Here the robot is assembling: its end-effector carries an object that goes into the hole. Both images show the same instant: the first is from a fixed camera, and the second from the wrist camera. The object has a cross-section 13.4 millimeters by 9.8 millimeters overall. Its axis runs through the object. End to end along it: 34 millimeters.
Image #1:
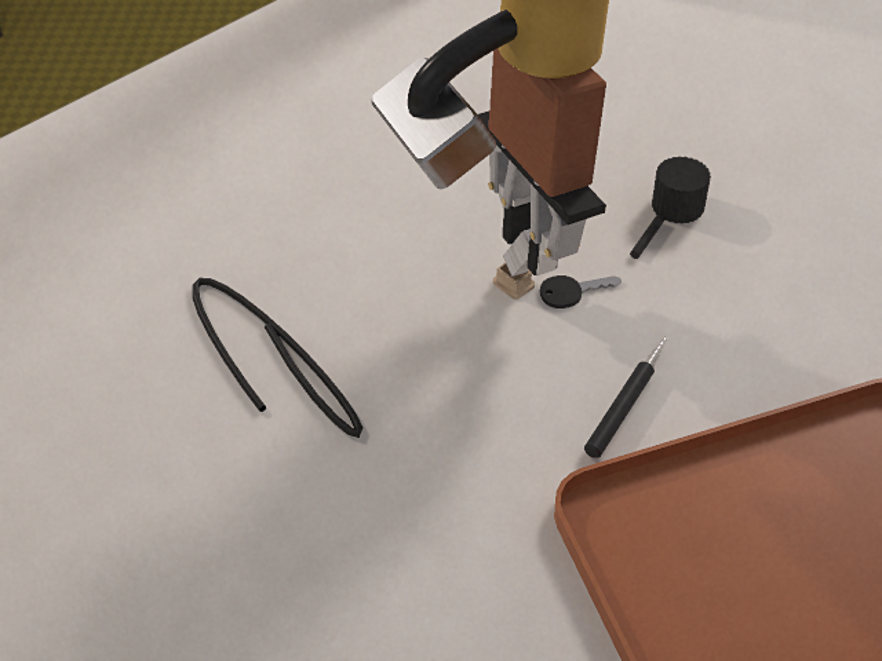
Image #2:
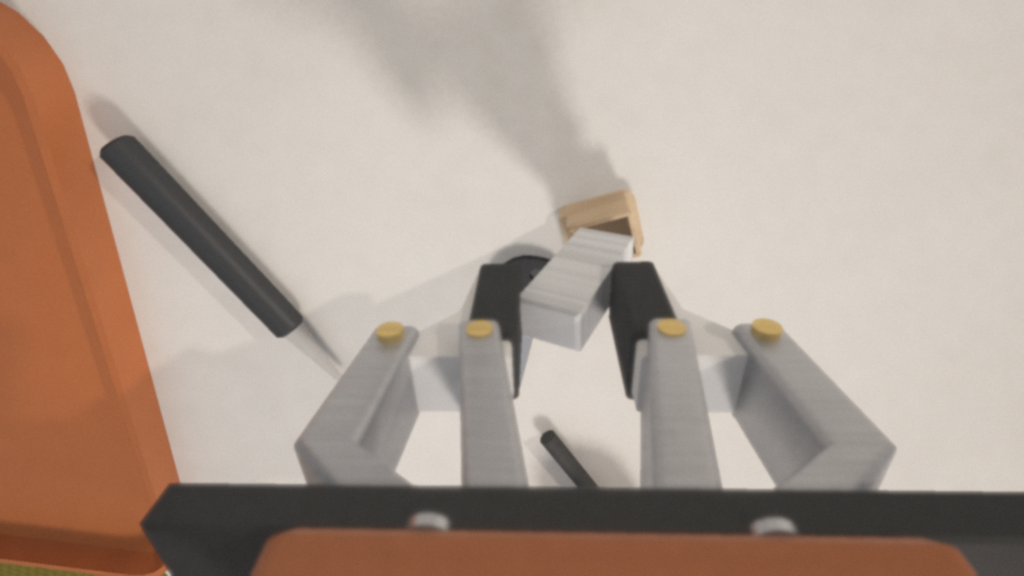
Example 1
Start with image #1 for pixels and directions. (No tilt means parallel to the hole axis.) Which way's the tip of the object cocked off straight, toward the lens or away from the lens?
Away
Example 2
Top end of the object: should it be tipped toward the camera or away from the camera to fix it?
away
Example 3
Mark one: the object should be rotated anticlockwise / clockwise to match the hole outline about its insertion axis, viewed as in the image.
anticlockwise
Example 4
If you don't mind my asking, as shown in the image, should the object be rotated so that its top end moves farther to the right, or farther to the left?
Its top end should move 19° farther to the left.
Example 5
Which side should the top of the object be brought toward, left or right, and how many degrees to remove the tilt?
Left, 19°
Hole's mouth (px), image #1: (514, 270)
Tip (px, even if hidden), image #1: (514, 264)
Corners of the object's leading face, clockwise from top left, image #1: (503, 257), (516, 253), (524, 271), (512, 275)
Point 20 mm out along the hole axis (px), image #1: (515, 244)
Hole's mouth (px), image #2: (604, 242)
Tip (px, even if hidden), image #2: (606, 248)
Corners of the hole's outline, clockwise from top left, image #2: (572, 230), (628, 216), (636, 253), (582, 266)
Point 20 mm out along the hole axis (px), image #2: (613, 276)
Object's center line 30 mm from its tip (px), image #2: (554, 316)
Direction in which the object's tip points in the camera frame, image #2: [0.48, -0.52, 0.71]
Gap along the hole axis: 4.3 mm
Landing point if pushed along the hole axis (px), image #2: (605, 242)
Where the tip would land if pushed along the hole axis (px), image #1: (514, 269)
